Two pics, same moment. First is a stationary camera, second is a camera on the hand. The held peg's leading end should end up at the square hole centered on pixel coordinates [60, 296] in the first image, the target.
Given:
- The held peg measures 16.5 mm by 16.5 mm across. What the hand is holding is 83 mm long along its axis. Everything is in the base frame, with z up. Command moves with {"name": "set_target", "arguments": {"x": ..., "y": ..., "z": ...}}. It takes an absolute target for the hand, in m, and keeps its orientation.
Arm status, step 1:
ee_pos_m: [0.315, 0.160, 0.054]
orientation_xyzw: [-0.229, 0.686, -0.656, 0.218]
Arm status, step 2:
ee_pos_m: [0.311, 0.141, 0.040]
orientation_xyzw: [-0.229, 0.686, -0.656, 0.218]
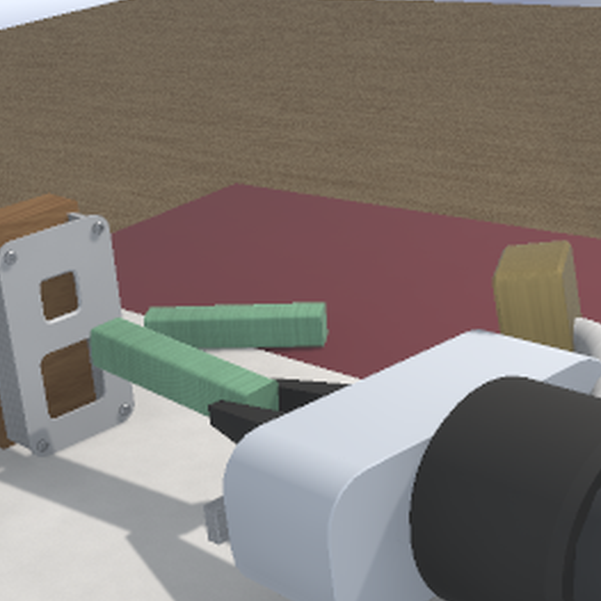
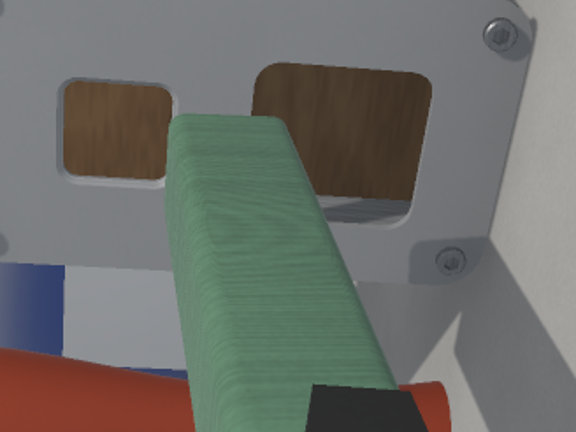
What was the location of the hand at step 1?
[0.315, 0.160, 0.054]
